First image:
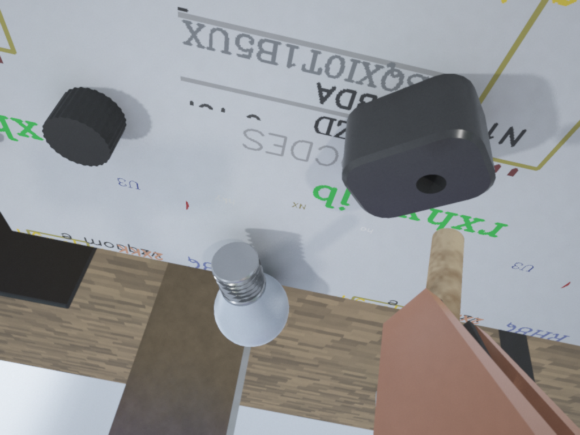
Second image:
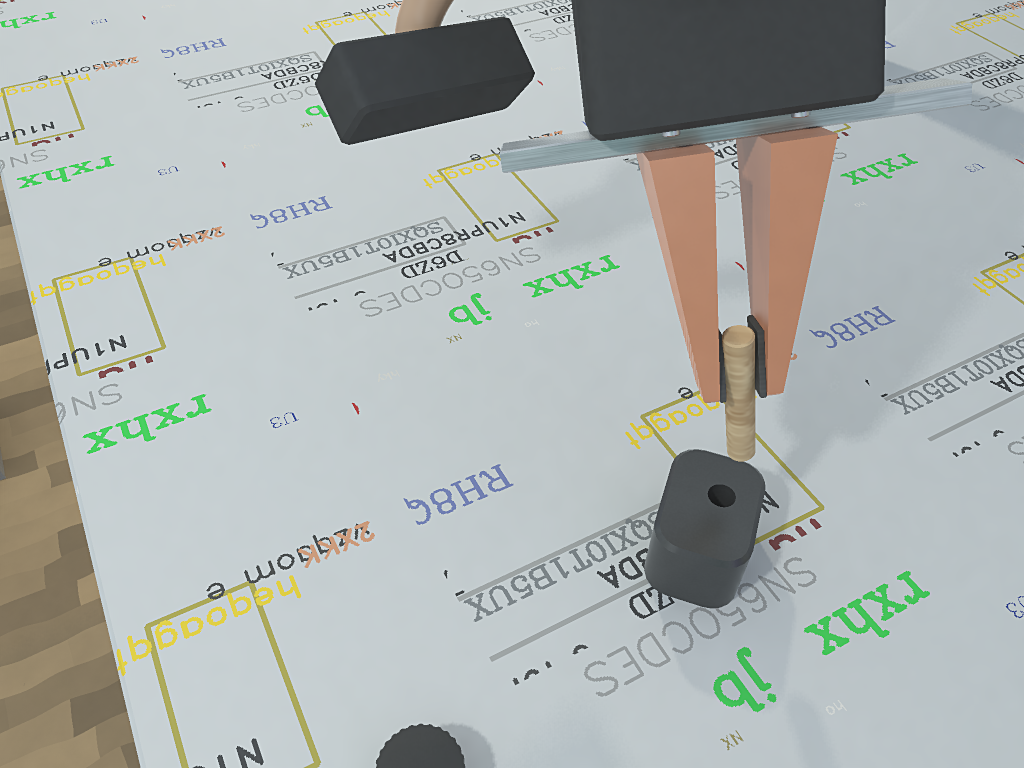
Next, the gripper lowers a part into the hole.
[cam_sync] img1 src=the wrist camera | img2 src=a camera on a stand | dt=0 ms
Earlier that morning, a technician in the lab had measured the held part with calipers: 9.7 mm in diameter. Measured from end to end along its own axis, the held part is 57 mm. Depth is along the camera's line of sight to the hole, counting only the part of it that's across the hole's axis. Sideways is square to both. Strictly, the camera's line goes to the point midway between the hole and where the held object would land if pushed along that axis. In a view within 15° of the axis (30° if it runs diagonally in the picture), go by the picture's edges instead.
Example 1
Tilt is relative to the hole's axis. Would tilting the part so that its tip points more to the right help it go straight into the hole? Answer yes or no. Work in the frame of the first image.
no
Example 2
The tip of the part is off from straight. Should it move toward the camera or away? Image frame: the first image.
toward
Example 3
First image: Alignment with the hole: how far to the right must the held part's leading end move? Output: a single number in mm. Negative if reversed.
-4.1
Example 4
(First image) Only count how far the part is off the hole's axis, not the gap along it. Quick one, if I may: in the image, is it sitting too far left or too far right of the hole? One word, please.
right
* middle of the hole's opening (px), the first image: (431, 184)
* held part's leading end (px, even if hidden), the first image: (448, 237)
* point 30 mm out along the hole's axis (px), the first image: (435, 257)
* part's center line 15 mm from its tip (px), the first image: (444, 273)
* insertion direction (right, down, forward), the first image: [0.14, -0.80, 0.59]
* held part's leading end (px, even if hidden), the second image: (741, 451)
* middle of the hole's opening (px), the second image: (721, 495)
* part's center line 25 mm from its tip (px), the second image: (740, 404)
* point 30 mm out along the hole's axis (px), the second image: (738, 444)
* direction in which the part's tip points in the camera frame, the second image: [0.20, 0.67, 0.72]
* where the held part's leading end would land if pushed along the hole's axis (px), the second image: (728, 489)
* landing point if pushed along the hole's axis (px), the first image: (443, 184)
